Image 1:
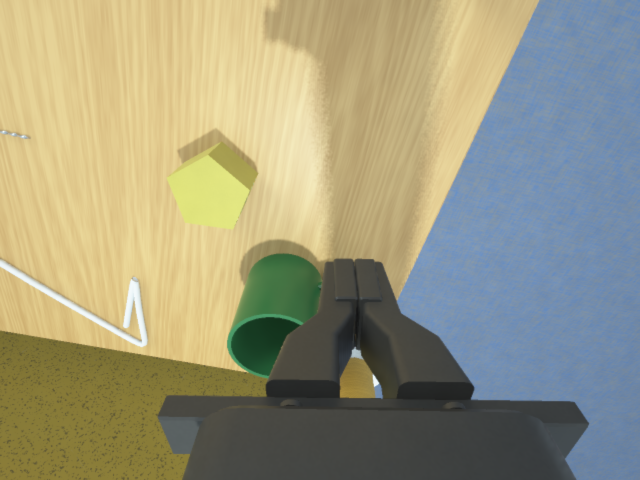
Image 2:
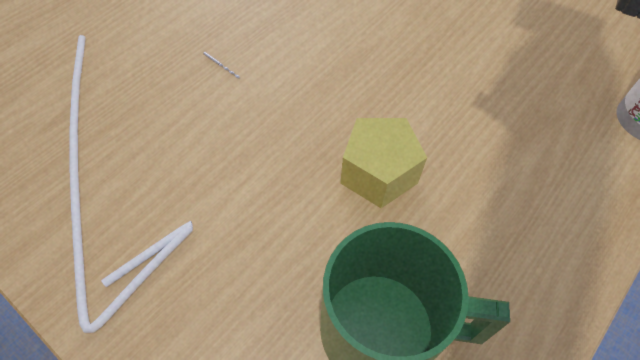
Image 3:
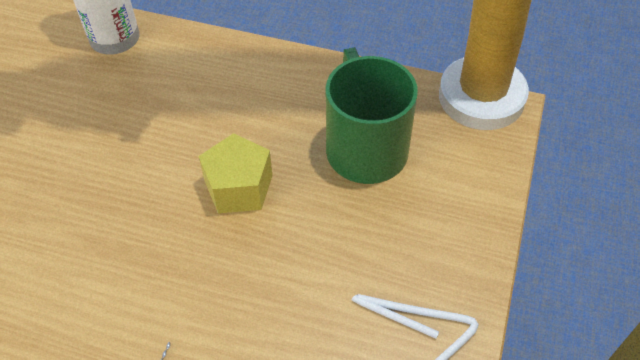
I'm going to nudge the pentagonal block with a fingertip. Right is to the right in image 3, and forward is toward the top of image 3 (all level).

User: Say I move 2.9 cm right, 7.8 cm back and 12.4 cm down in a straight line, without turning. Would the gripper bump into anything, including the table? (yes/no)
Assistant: no
